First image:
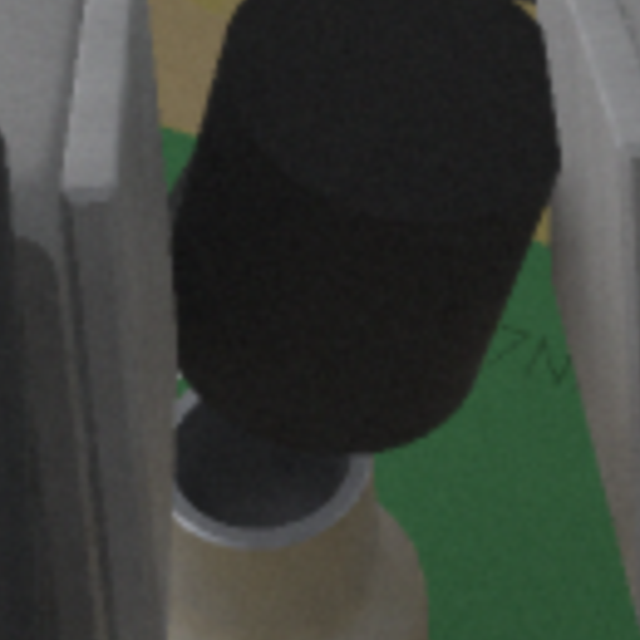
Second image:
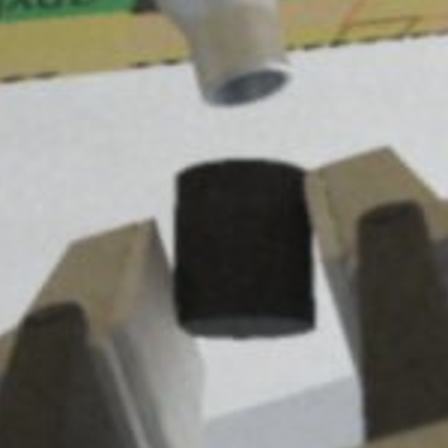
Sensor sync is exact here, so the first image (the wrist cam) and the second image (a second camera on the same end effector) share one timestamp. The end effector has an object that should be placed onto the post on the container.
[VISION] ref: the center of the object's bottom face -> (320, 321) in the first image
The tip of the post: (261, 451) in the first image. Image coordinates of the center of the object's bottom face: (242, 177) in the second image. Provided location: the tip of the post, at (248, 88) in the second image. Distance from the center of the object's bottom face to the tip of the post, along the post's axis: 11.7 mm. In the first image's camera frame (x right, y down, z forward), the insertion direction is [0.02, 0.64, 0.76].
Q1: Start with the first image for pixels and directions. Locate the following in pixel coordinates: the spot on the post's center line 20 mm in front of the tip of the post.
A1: (236, 238)
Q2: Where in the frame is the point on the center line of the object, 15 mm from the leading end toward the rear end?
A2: (379, 146)
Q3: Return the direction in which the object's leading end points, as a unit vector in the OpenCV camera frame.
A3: [-0.23, 0.65, 0.72]
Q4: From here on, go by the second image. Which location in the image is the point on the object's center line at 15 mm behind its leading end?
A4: (244, 289)
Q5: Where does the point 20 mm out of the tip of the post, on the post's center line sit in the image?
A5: (288, 225)
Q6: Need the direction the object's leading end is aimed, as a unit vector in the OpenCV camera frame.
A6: [-0.01, -0.95, 0.32]
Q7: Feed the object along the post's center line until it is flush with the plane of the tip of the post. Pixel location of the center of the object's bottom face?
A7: (220, 97)
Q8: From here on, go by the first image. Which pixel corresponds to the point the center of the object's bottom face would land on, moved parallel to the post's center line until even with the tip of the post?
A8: (330, 441)
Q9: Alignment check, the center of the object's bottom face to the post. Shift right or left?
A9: left
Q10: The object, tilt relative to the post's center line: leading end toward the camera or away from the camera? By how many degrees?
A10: 0°
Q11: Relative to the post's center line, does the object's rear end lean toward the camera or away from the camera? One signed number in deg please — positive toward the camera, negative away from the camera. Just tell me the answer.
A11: 0
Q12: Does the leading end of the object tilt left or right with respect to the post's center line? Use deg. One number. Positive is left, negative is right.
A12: 14
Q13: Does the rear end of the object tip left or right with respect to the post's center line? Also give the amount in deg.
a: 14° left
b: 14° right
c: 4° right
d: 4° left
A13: b
